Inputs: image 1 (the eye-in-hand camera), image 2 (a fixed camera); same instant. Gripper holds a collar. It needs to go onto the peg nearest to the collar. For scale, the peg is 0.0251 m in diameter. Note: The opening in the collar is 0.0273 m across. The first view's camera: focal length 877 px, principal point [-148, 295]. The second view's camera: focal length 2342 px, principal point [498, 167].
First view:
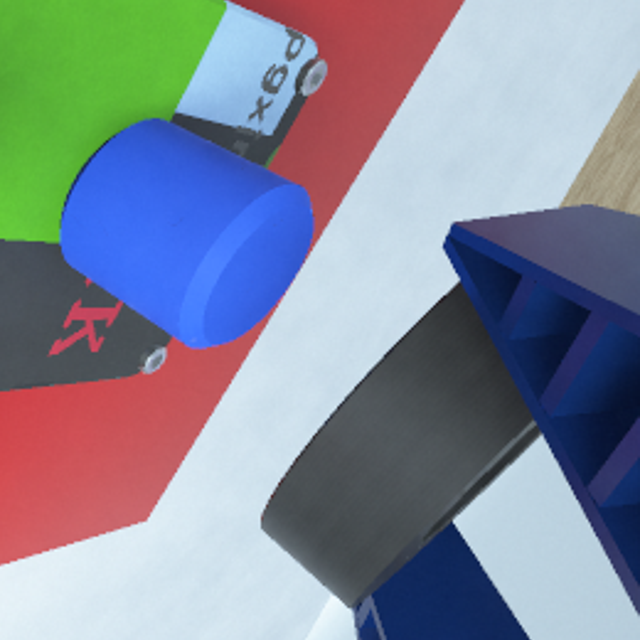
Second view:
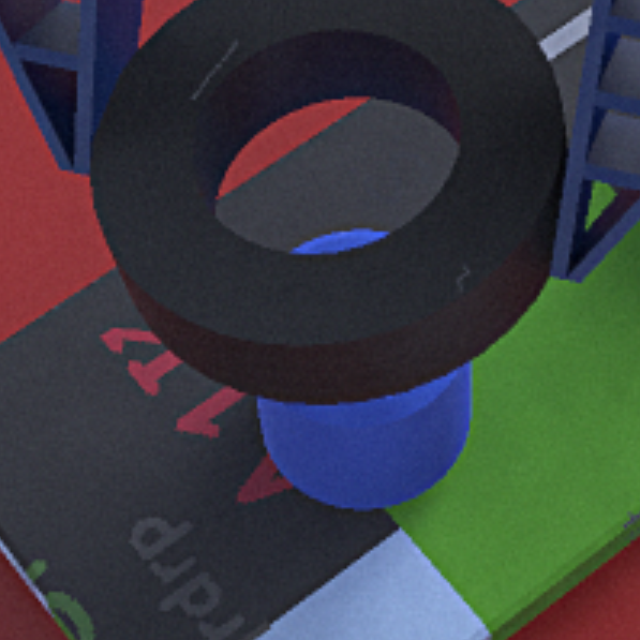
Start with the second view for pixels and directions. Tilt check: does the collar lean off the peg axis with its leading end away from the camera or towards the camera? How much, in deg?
Towards, 3°
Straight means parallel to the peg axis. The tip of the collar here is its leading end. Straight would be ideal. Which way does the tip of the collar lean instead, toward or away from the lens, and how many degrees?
Toward the lens, 3°
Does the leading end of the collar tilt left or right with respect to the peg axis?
Right
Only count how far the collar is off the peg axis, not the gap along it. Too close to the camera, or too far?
Too far.
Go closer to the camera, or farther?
Closer.
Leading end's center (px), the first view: [408, 382]
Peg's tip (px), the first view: [258, 277]
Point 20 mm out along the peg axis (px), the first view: [406, 363]
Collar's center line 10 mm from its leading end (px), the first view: [493, 442]
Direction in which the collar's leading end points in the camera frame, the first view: [-0.56, -0.60, 0.57]
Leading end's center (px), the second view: [344, 204]
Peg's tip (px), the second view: [357, 317]
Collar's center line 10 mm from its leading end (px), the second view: [328, 149]
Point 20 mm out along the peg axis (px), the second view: [349, 224]
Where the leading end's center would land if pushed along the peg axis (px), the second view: [353, 304]
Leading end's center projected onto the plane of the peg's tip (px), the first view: [250, 287]
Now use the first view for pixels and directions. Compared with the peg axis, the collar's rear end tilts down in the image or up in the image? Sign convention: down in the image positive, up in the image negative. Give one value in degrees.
+5
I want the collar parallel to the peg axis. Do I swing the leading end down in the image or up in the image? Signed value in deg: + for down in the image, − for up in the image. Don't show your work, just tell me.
+5
